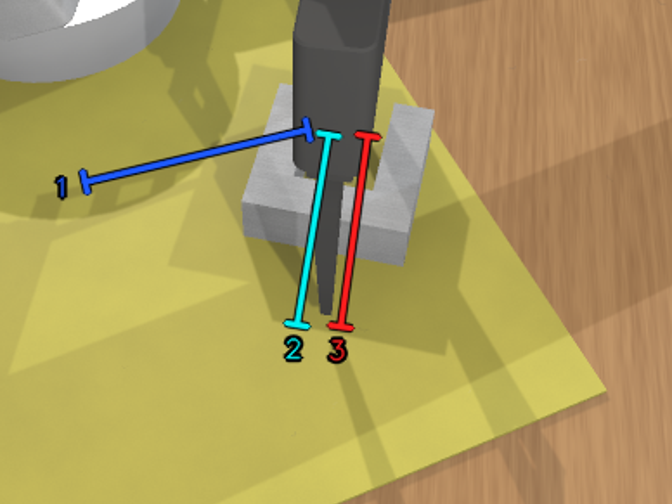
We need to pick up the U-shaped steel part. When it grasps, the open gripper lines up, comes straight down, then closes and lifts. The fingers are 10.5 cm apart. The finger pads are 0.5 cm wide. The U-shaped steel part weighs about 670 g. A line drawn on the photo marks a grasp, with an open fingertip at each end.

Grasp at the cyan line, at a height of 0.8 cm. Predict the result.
It's held firmly, and lifts cleanly.
